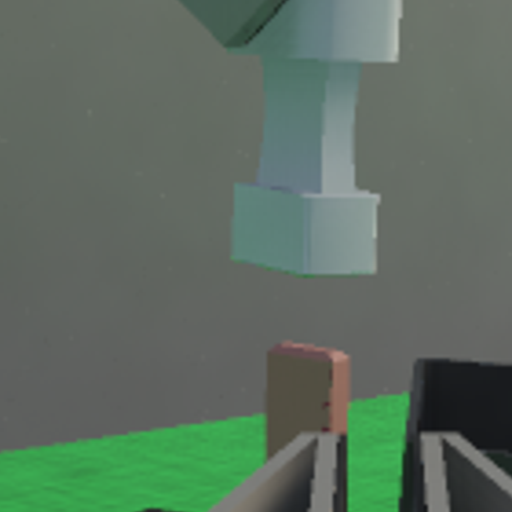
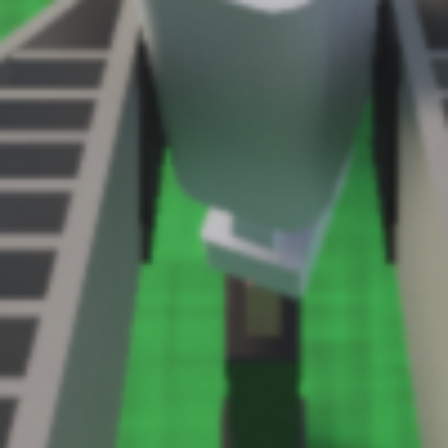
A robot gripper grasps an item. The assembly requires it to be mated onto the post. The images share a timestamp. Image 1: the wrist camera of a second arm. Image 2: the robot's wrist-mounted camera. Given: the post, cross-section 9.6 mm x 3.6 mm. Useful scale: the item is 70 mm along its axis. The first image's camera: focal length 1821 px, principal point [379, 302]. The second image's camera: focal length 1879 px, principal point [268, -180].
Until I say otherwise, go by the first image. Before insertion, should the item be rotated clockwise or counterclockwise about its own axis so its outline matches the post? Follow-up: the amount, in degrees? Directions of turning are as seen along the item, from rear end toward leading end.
20.5 deg counterclockwise
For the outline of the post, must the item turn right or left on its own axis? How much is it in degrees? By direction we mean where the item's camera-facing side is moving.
20.5 deg right
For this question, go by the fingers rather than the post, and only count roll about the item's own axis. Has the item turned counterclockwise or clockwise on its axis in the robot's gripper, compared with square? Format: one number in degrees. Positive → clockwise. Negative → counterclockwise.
20.5
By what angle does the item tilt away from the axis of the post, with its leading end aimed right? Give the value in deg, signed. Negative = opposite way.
-1.0
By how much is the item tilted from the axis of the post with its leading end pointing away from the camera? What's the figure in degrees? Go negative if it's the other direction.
-1.3
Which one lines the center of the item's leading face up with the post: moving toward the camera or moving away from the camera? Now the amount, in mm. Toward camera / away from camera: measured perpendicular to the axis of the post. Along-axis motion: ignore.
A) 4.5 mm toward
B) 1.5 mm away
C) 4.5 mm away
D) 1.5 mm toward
B
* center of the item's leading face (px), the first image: [301, 267]
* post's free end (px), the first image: [308, 347]
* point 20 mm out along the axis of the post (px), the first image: [313, 180]
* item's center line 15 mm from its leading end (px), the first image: [307, 139]
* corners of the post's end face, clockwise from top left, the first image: [277, 344], [286, 342], [339, 350], [330, 352]
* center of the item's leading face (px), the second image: [280, 209]
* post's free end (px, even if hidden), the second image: [262, 239]
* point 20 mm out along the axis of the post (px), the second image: [262, 174]
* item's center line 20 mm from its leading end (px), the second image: [275, 137]
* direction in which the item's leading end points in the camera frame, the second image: [0.03, 0.50, 0.86]
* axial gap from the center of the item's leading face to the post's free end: 9.9 mm
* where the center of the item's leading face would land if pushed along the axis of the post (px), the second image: [280, 239]
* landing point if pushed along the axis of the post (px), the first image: [299, 349]
